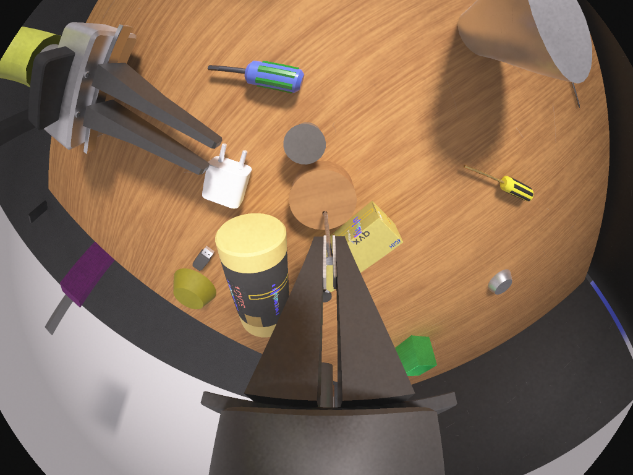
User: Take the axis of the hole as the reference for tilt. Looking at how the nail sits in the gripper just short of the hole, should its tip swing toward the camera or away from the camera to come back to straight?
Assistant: Its tip should swing 2° away from the camera.
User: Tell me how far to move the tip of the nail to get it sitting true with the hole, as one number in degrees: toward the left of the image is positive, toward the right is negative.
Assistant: -3°
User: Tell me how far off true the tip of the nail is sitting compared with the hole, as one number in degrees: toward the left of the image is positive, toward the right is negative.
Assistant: 3°
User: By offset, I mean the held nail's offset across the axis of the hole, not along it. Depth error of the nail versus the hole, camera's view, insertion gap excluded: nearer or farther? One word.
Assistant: nearer
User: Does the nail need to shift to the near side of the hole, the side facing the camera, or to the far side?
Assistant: far
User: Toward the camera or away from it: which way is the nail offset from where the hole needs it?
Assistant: Toward
